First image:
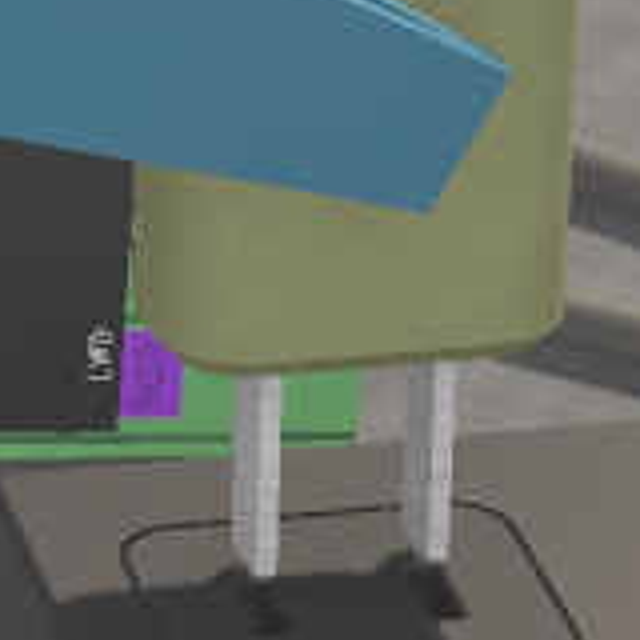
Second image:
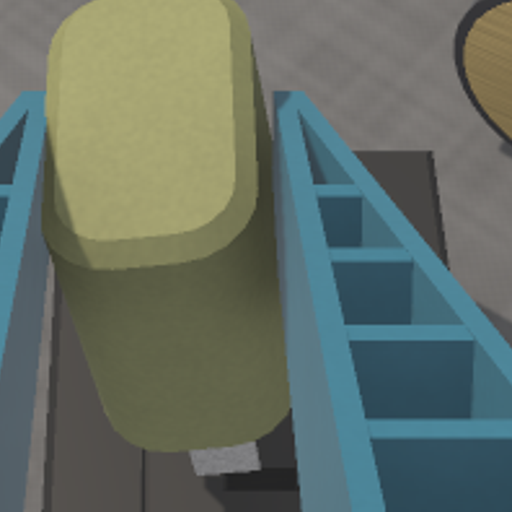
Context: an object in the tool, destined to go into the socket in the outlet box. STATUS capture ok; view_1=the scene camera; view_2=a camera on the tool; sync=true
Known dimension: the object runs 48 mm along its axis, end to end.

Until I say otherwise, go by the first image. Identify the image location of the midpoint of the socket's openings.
(349, 598)
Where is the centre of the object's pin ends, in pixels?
(339, 555)
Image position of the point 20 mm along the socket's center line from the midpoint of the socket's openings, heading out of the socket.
(372, 354)
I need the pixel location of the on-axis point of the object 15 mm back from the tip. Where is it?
(345, 359)
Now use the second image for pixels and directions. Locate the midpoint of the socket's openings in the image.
(258, 417)
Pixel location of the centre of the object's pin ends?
(226, 408)
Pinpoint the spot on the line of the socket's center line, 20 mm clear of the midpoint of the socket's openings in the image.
(266, 305)
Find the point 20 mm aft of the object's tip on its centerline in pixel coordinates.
(196, 296)
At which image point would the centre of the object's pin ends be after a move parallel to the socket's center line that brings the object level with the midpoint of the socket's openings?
(226, 416)
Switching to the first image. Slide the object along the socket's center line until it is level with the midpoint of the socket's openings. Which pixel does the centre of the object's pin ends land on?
(337, 574)
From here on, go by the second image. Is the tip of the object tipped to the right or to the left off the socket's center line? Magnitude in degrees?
9 deg right
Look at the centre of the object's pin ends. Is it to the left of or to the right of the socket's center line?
Left
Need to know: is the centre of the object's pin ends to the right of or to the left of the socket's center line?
Left
